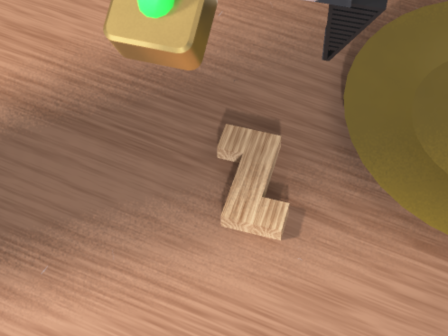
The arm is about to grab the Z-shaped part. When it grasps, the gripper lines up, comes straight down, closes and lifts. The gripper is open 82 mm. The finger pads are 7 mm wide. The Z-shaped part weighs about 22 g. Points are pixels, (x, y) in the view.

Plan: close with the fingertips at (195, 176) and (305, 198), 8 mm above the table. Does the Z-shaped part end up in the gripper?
Yes
